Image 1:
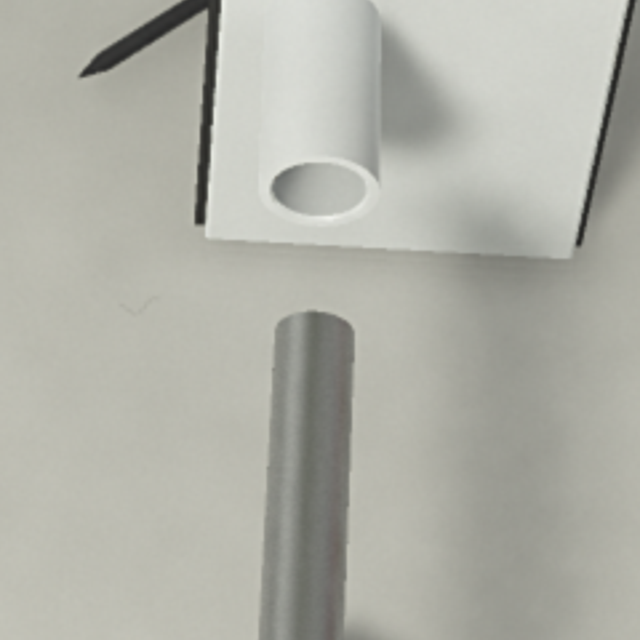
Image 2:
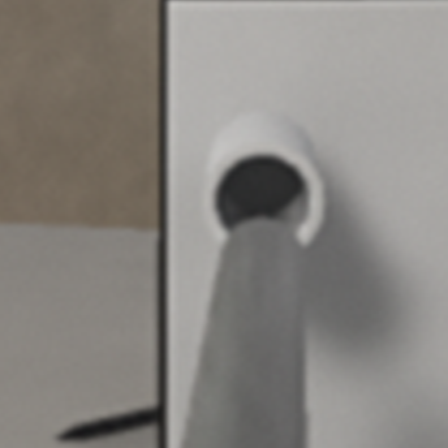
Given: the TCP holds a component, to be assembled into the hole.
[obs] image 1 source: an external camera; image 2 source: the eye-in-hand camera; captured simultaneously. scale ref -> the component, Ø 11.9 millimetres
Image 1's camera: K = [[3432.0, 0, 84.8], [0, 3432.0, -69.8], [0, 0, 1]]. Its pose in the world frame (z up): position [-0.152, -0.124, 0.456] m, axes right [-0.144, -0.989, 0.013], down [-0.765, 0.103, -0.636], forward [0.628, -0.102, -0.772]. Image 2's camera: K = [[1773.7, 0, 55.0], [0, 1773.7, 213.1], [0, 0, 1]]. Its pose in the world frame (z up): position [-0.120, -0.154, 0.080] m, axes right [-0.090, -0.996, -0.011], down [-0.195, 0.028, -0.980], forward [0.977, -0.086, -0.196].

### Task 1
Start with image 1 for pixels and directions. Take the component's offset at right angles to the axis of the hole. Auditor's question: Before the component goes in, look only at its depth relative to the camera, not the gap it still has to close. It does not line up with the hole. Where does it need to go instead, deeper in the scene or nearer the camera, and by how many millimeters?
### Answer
Nearer the camera, 3.8 mm
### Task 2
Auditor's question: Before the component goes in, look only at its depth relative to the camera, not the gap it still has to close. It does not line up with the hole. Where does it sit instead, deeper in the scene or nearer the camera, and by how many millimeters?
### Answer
Deeper in the scene, 3.8 mm
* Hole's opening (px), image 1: (319, 191)
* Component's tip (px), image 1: (314, 333)
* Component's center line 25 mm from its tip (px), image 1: (308, 479)
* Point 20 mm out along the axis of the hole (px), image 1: (317, 301)
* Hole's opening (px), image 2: (263, 202)
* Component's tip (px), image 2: (262, 260)
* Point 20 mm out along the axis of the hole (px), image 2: (263, 229)
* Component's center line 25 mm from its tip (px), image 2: (258, 304)
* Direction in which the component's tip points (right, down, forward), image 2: [0.13, -0.20, 0.97]
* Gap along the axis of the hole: 23.1 mm
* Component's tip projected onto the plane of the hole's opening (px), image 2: (262, 226)
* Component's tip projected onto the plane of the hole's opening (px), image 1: (317, 205)
